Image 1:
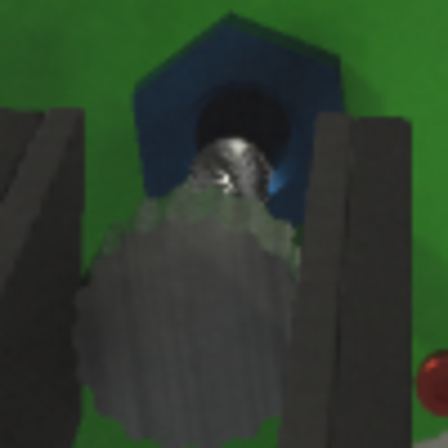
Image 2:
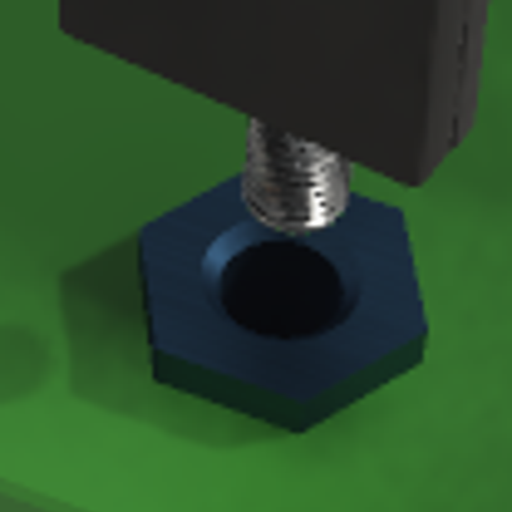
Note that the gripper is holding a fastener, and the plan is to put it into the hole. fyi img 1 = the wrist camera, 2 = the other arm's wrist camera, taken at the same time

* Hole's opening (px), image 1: [242, 140]
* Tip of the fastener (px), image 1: [230, 177]
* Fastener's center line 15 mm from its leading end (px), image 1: [206, 273]
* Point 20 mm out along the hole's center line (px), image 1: [213, 260]
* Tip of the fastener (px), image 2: [294, 195]
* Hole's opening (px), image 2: [281, 277]
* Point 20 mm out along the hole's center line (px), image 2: [308, 35]
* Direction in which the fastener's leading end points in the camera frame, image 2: [0.00, 0.57, 0.82]
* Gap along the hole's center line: 7.2 mm
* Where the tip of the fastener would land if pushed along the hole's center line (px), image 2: [285, 276]
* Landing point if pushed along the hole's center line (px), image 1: [239, 138]
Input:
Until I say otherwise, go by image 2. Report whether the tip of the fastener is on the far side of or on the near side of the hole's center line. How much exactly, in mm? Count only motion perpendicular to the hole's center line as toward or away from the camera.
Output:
Far side, 0.1 mm
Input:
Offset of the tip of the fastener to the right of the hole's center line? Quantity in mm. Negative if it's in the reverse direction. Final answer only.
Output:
0.2
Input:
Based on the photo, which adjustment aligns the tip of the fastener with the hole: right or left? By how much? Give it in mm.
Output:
Left, 0.2 mm
